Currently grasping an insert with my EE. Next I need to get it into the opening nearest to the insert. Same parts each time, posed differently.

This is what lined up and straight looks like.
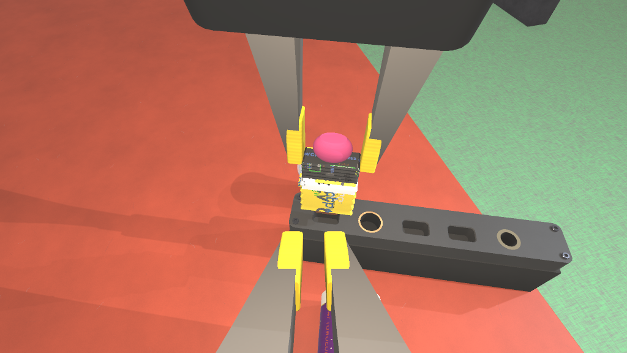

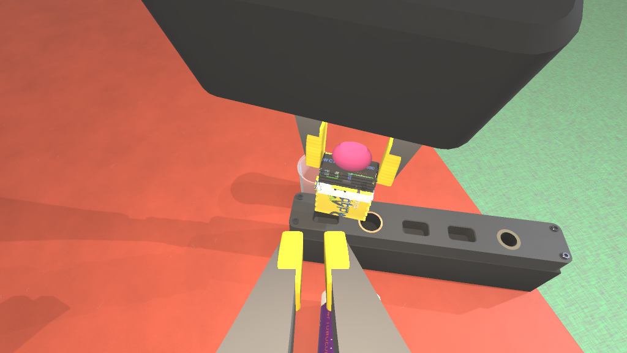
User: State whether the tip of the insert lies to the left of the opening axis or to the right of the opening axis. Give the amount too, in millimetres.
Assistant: Right, 11 mm

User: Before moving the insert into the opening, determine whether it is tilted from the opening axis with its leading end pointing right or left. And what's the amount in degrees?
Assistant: Left, 1°

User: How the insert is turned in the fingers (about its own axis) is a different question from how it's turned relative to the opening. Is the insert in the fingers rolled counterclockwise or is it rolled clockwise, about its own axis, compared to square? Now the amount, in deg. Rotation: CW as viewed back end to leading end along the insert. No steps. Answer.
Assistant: Counterclockwise, 4°
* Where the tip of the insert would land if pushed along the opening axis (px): [339, 217]
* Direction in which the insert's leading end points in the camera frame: [-0.03, 0.57, 0.82]

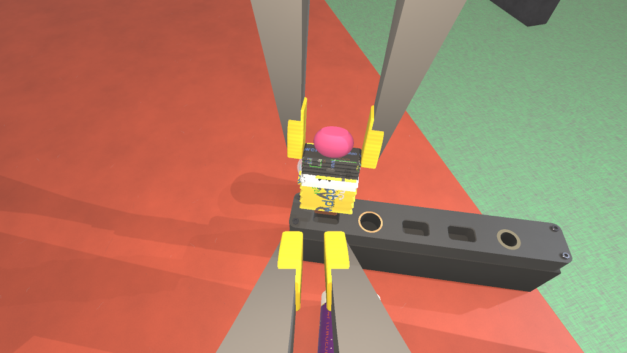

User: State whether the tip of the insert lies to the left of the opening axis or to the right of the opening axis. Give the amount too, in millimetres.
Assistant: Left, 1 mm

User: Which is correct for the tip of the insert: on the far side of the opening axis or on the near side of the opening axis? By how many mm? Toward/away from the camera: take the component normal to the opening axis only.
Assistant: Near side, 3 mm

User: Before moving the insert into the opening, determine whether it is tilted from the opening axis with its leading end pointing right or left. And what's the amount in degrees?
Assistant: Left, 1°

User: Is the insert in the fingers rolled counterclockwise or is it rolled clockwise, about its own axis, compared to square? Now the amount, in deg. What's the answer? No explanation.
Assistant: Counterclockwise, 1°
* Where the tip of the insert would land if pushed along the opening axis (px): [325, 218]
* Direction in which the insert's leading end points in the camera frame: [-0.04, 0.66, 0.75]

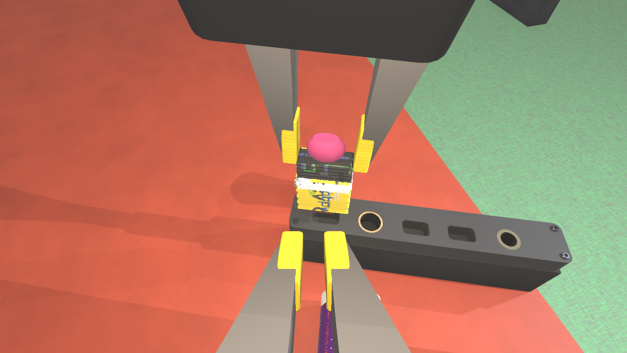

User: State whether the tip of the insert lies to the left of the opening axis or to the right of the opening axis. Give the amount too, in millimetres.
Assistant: Left, 2 mm

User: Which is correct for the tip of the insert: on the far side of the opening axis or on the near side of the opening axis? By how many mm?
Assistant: Far side, 2 mm

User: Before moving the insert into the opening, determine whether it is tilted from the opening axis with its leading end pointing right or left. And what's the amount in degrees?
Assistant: Right, 1°

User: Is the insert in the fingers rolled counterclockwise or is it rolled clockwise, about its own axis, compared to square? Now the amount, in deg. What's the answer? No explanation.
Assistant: 0°
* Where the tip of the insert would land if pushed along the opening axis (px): [323, 213]
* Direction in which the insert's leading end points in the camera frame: [0.01, 0.62, 0.79]

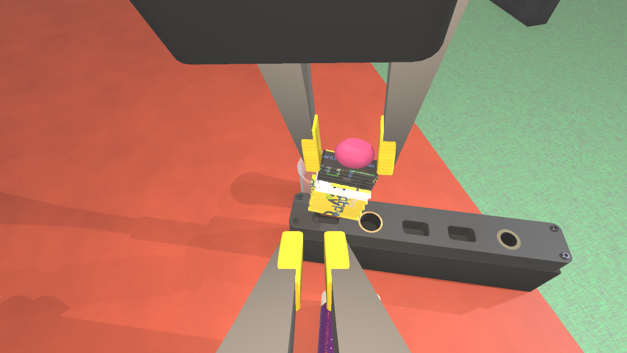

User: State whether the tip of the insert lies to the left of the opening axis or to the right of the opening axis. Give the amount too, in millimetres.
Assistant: Right, 4 mm

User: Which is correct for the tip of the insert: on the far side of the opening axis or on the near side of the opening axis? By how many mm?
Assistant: Near side, 2 mm

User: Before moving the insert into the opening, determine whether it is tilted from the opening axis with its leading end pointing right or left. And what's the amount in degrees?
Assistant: Left, 8°

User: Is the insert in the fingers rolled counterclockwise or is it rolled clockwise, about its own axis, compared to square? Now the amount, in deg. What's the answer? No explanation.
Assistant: 0°
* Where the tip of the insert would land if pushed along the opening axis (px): [330, 218]
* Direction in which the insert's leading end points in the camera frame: [-0.16, 0.60, 0.79]

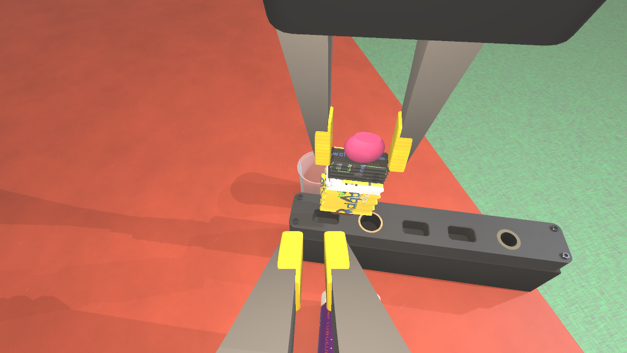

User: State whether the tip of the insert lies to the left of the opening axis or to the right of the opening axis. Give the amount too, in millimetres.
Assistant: Right, 12 mm

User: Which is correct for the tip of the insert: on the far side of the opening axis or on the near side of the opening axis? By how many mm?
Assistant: Near side, 1 mm

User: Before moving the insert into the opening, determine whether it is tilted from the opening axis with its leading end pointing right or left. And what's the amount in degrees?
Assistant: Left, 6°

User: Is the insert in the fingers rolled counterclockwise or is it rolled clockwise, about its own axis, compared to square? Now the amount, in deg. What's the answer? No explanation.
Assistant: Counterclockwise, 5°
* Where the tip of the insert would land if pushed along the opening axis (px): [340, 219]
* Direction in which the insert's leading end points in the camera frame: [-0.12, 0.62, 0.78]

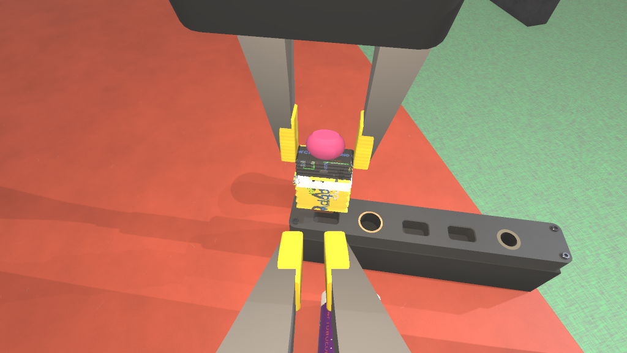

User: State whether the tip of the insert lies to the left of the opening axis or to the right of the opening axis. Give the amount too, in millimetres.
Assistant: Left, 3 mm

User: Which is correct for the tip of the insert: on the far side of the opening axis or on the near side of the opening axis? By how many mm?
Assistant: Far side, 1 mm

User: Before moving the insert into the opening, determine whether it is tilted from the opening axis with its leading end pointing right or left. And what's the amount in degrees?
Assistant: Right, 1°

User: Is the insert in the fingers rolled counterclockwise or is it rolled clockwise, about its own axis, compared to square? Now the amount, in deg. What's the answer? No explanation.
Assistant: 0°
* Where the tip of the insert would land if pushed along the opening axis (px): [322, 214]
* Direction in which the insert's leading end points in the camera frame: [0.00, 0.63, 0.78]

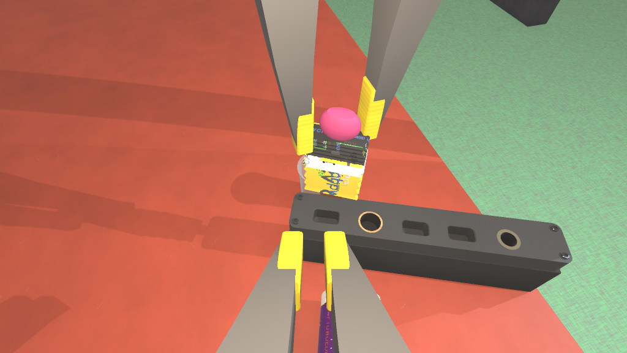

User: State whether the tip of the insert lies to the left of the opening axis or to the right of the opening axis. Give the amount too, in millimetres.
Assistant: Right, 3 mm

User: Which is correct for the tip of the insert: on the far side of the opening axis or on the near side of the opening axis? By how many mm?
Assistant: Far side, 5 mm

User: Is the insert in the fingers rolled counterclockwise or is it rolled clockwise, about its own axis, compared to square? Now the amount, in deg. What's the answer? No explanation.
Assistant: Clockwise, 31°
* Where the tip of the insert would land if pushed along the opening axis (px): [330, 211]
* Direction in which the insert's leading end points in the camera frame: [-0.02, 0.60, 0.80]
